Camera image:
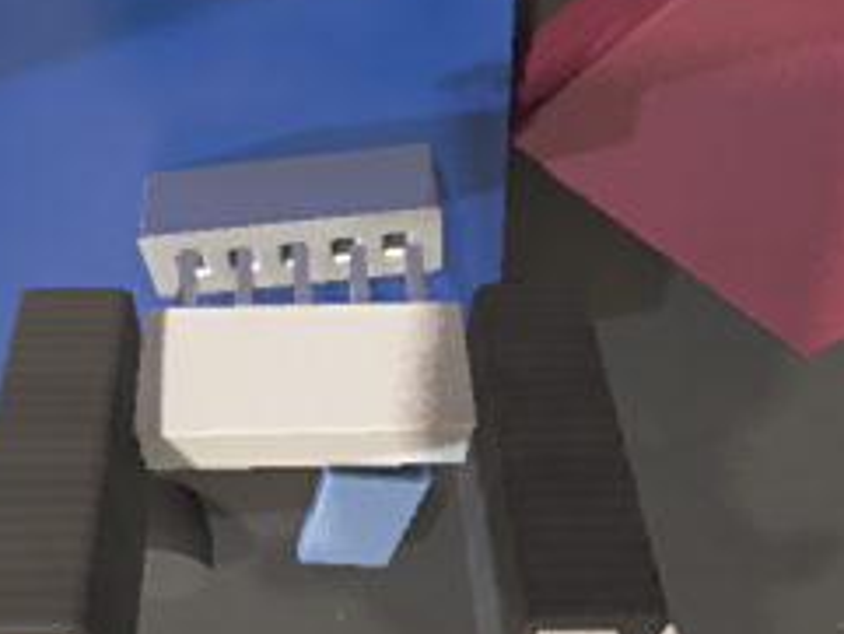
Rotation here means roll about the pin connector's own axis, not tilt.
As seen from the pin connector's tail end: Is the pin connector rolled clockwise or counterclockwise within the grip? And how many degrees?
0°
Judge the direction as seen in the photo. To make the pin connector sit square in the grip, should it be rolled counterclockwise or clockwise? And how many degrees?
0°
